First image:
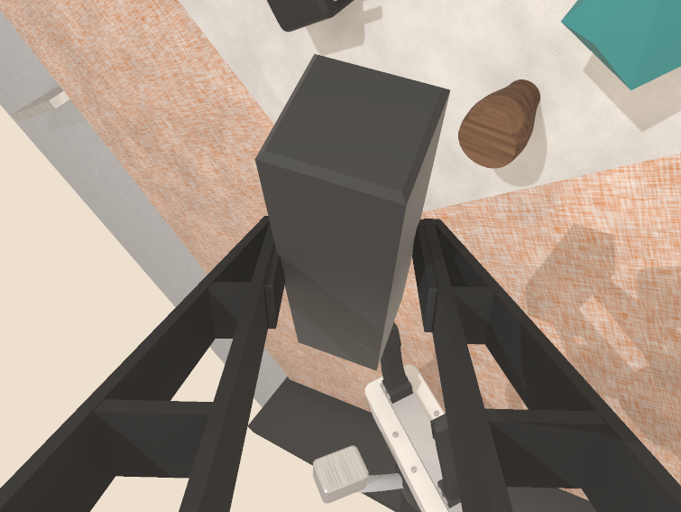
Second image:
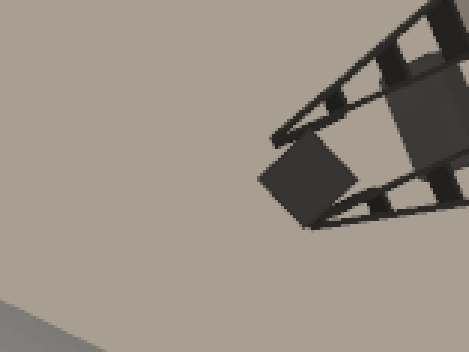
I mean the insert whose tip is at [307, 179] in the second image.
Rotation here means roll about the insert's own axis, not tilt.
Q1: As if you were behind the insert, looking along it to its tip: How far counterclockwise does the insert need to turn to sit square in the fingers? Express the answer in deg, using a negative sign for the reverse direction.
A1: 19.2
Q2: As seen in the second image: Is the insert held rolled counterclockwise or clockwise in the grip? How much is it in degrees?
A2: counterclockwise, 19.2°
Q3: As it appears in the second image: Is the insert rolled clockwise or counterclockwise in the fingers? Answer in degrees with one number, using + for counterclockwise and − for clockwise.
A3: 19.2
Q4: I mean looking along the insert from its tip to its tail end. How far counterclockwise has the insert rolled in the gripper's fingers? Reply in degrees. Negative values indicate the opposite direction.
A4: 19.2
